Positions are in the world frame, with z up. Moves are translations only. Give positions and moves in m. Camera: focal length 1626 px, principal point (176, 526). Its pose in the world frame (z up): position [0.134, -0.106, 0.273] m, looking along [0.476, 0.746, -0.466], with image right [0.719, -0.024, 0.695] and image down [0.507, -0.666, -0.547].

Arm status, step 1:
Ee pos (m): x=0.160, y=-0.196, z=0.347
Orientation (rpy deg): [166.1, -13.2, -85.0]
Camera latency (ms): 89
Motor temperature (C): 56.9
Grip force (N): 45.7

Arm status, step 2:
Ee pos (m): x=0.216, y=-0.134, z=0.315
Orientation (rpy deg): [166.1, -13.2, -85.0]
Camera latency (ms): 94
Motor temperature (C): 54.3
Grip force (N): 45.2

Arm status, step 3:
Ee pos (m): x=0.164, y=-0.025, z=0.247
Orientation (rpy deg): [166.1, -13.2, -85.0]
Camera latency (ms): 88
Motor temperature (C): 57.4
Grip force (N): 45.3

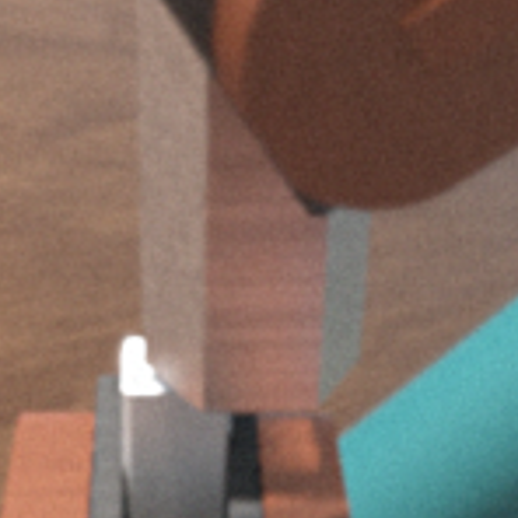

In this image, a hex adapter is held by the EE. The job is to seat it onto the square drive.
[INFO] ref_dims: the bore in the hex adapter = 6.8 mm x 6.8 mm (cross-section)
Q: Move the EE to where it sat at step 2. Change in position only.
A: x=0.052, y=-0.109, z=0.068
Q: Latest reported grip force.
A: 45.3 N
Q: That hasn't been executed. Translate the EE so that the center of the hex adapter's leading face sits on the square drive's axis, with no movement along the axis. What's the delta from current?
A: x=-0.003, y=0.001, z=-0.003
